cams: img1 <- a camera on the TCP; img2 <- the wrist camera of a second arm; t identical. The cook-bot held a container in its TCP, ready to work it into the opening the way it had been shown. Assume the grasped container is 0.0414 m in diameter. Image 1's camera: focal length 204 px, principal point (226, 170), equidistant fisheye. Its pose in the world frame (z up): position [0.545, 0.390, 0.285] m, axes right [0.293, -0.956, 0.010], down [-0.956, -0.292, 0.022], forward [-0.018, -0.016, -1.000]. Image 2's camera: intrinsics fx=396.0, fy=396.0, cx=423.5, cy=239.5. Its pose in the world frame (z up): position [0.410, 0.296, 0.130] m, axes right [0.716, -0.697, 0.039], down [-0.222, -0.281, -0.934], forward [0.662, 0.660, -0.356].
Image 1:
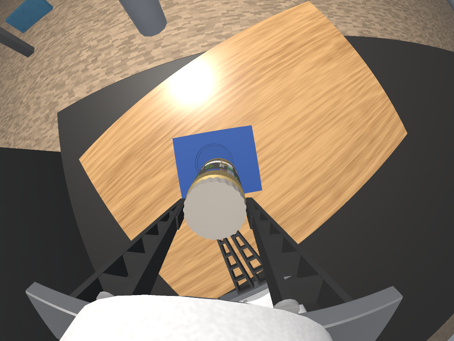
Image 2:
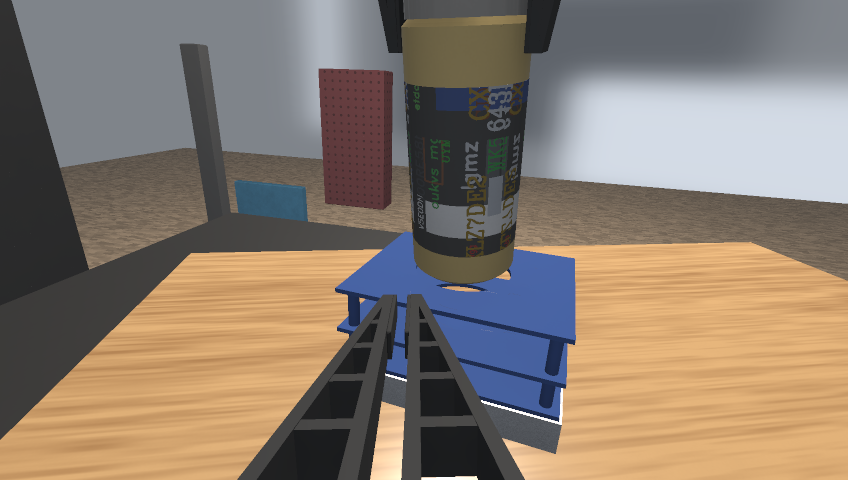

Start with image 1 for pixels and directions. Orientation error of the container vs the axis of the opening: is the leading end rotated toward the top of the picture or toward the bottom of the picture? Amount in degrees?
10 degrees up

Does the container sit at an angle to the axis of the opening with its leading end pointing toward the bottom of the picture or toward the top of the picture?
Up

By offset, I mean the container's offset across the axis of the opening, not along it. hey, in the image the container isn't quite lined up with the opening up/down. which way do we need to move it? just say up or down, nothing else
up

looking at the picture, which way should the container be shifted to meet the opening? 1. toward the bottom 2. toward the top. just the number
2

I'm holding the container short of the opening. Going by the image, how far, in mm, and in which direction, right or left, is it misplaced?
5.4 mm, right

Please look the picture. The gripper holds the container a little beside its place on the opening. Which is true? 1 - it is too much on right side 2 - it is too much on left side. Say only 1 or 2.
1
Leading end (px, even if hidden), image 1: (218, 176)
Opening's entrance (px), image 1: (214, 162)
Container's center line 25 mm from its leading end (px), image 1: (217, 182)
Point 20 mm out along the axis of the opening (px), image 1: (213, 162)
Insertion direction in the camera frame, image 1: [-0.01, -0.02, 1.00]
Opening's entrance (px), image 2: (463, 269)
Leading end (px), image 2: (462, 258)
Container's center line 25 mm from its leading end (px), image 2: (463, 204)
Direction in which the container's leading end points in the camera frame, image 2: [0.03, 0.87, 0.49]
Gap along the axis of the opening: 12.3 mm
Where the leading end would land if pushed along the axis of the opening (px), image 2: (460, 284)
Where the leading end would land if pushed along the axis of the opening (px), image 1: (218, 176)

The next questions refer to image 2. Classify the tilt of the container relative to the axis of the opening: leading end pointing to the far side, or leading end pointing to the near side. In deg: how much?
9 degrees to the far side

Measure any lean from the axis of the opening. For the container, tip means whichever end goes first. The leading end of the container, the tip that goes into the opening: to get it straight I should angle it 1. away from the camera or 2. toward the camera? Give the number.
2

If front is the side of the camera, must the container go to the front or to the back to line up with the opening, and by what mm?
To the back, 16.0 mm.

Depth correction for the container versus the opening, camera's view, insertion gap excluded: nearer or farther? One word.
farther
